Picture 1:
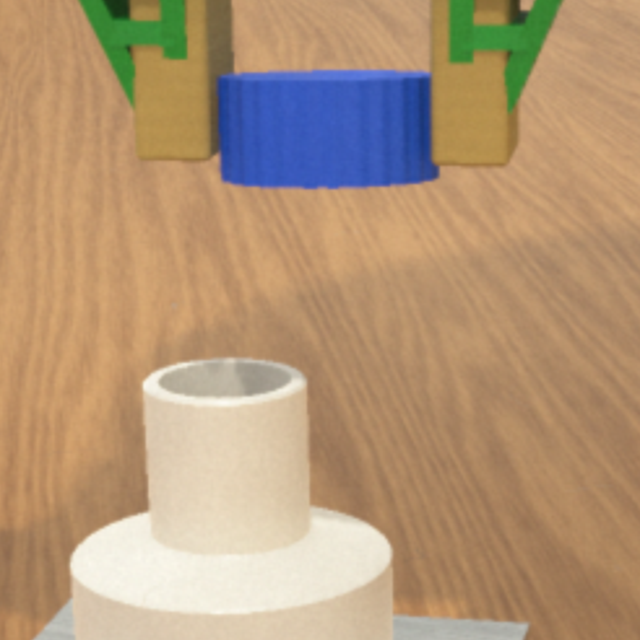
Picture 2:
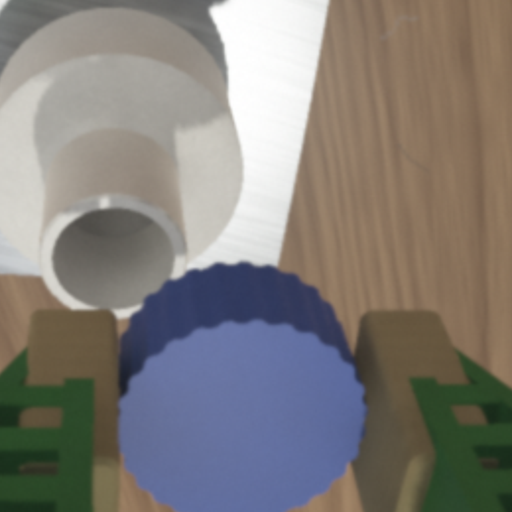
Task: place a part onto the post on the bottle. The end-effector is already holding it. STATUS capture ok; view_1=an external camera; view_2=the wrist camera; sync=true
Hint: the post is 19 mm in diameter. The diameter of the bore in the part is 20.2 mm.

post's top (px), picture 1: (225, 379)
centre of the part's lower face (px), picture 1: (330, 178)
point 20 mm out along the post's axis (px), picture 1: (218, 209)
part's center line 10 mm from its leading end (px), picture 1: (328, 88)
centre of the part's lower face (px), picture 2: (232, 363)
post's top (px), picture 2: (113, 260)
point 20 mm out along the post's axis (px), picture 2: (114, 361)
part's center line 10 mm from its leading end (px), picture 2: (241, 420)
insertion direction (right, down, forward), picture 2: [0.00, -0.63, 0.77]
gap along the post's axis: 23.3 mm
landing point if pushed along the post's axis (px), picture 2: (213, 244)
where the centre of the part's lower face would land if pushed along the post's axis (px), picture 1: (334, 376)

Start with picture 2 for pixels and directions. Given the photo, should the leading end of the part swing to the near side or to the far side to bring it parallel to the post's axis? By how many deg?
6° to the near side

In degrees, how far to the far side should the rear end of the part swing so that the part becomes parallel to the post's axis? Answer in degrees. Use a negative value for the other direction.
6

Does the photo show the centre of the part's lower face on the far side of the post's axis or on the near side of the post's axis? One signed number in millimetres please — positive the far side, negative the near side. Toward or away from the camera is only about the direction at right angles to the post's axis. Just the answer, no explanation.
-1.2

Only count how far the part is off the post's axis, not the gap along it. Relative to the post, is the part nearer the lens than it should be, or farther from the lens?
Nearer

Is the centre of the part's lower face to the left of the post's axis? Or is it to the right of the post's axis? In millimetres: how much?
12.7 mm right
